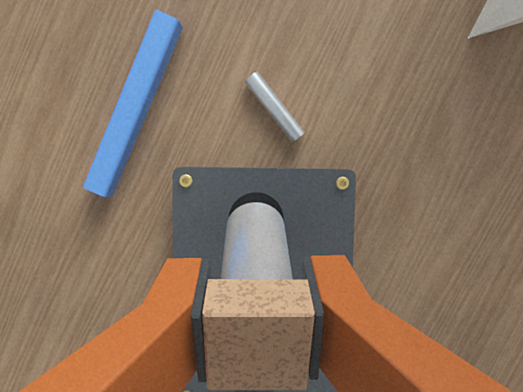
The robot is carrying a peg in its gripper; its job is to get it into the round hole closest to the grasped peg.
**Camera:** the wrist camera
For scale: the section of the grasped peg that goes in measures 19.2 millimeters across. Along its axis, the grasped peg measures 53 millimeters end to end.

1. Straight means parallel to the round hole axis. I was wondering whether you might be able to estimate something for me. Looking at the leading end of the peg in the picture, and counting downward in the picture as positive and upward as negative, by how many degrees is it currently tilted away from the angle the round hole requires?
-21°
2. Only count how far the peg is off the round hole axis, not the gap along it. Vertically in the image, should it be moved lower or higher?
Lower
